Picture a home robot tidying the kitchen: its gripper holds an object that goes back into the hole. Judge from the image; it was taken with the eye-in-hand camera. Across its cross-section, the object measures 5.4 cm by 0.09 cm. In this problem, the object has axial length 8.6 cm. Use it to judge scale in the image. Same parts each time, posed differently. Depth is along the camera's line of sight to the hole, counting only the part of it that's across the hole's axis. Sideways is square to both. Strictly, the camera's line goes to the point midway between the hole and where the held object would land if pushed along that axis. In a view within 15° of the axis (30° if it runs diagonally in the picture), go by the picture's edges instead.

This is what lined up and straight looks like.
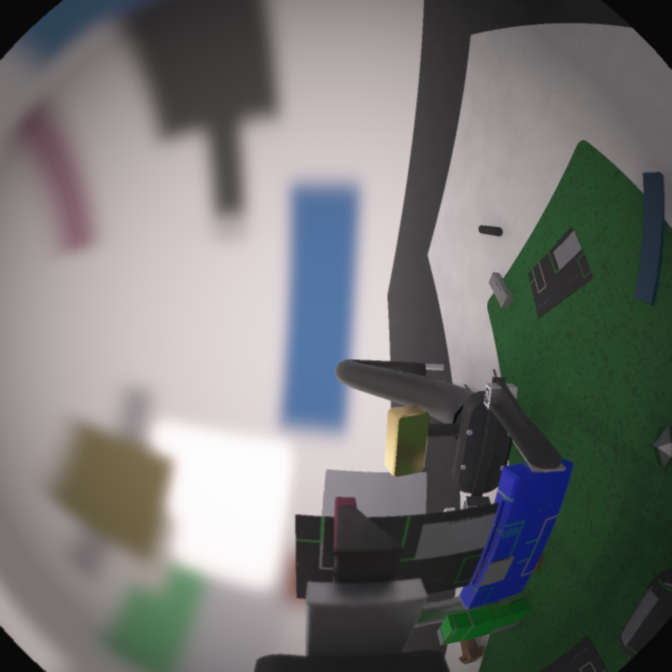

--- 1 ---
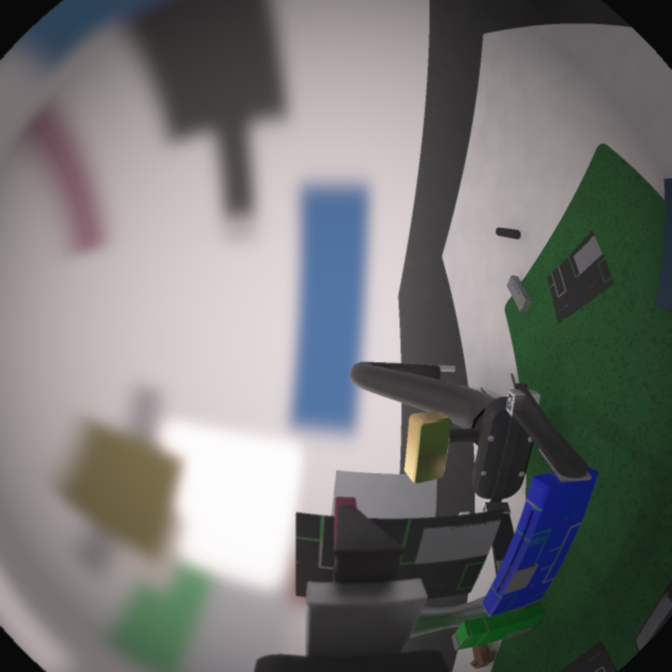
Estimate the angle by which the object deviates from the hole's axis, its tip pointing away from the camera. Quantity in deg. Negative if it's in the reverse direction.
-1
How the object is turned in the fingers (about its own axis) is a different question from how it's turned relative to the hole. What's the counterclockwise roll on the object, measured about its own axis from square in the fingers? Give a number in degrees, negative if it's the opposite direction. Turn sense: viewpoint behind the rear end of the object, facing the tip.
0
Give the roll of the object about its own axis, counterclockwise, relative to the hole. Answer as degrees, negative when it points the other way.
0
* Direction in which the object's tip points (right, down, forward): [1.00, 0.06, -0.08]

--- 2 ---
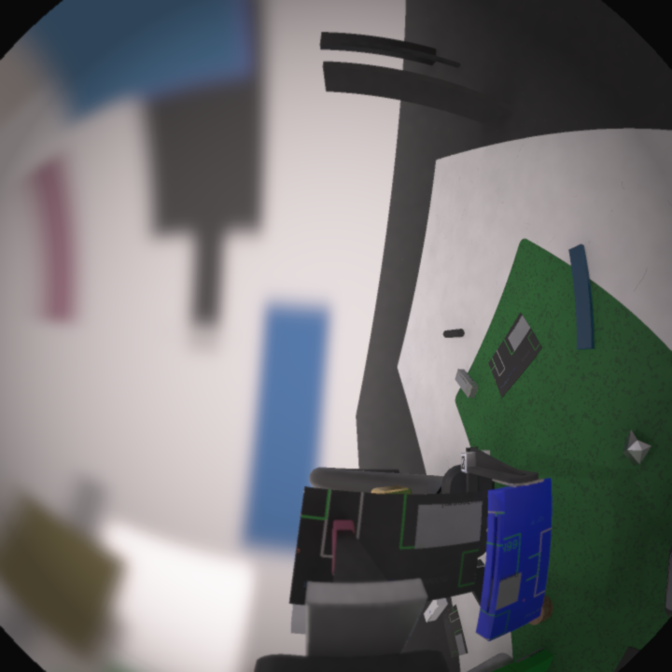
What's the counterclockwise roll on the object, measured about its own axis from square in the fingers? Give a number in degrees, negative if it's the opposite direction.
28
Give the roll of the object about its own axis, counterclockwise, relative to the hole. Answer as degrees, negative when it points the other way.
2
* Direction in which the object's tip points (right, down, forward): [0.98, 0.17, 0.07]

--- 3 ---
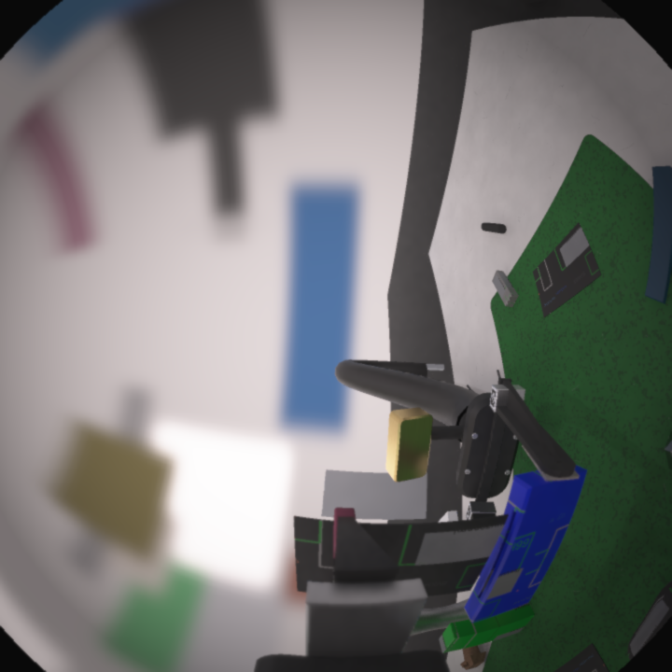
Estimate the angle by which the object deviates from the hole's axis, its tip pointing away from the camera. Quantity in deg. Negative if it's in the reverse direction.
-4
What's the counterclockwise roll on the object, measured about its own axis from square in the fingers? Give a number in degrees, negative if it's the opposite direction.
-6
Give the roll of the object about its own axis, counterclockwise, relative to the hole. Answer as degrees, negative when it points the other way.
-6
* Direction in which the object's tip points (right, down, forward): [0.99, 0.05, -0.10]

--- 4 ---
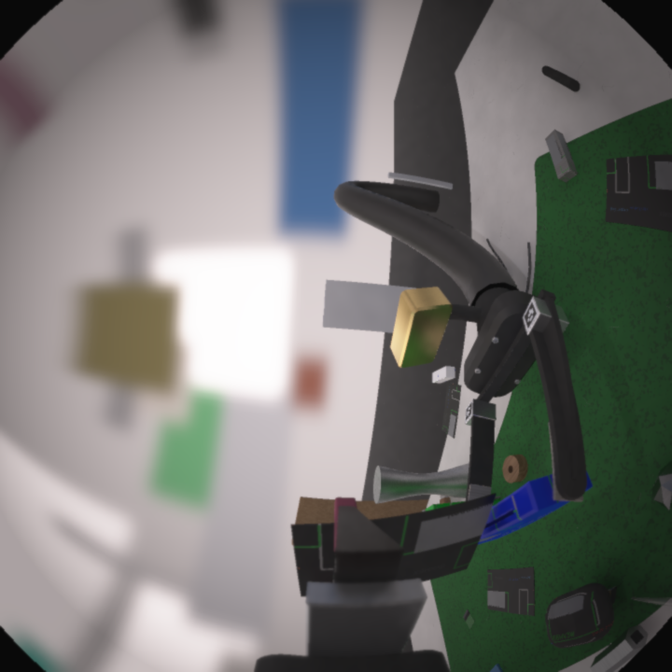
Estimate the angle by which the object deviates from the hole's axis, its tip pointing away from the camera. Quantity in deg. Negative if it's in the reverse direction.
1
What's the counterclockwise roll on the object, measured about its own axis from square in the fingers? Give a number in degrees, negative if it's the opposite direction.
-7
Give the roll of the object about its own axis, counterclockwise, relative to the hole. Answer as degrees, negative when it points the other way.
34
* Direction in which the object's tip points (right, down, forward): [1.00, -0.01, 0.08]

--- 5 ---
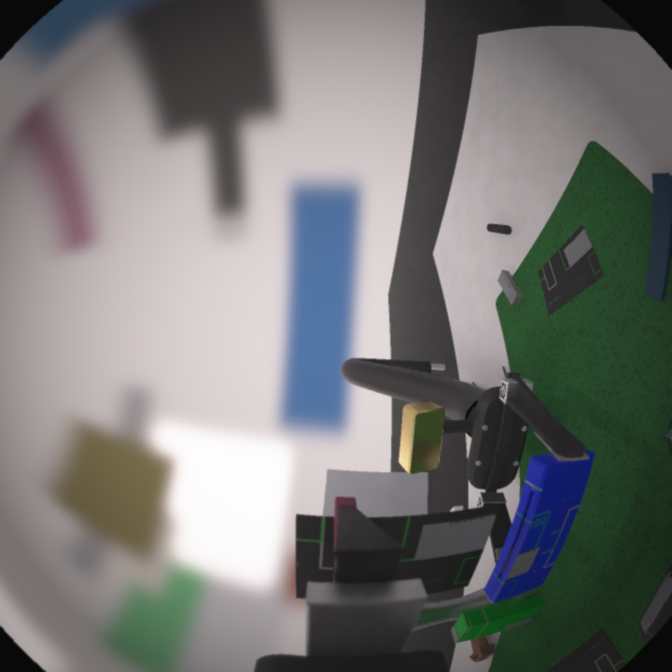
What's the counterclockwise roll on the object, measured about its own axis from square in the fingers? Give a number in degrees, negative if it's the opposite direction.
0
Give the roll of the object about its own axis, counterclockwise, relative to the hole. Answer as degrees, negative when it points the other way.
0
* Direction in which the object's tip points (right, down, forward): [1.00, 0.06, 0.00]

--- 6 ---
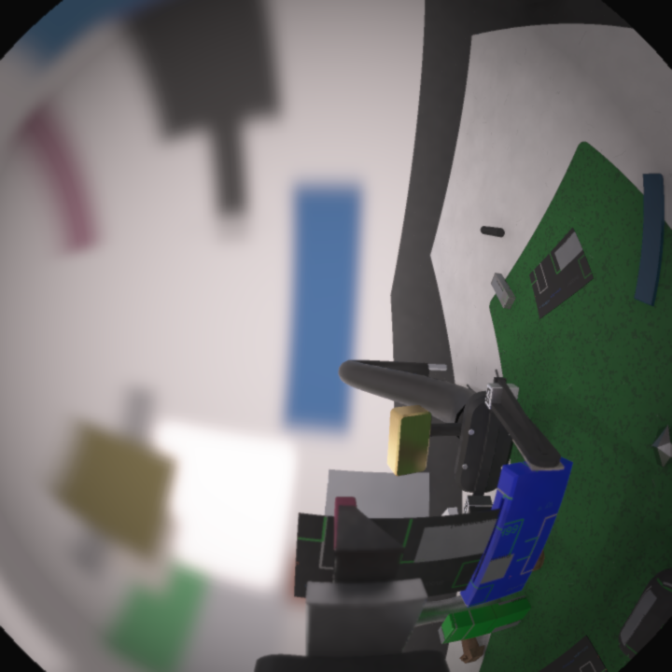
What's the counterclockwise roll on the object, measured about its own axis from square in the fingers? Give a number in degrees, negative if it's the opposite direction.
0
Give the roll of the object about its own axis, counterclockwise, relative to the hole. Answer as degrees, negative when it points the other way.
0
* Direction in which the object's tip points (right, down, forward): [1.00, 0.09, -0.01]

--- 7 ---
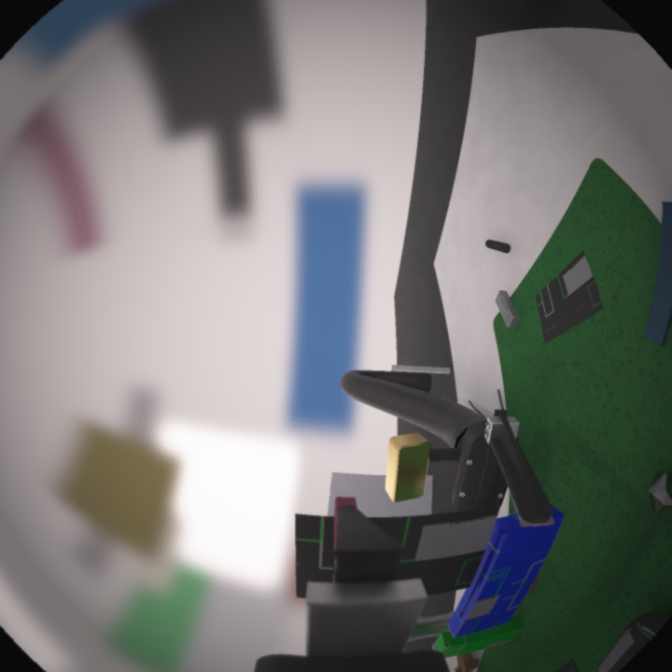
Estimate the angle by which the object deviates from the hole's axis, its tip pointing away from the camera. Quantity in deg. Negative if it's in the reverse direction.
0
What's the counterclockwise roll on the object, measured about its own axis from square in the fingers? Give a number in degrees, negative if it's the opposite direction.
0
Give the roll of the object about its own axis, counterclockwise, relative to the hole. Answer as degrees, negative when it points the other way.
0
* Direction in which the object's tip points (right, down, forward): [1.00, 0.05, -0.03]
